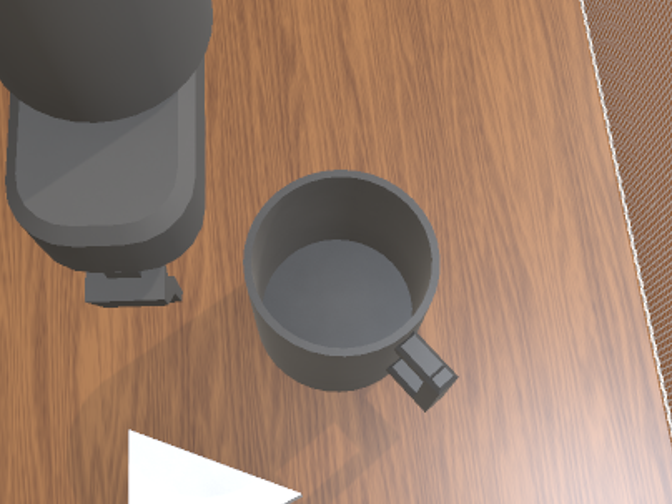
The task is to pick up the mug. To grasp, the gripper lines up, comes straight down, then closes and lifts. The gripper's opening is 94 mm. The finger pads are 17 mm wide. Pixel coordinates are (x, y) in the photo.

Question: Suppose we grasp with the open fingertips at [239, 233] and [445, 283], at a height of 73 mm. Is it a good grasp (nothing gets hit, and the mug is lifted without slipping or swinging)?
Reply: Yes.
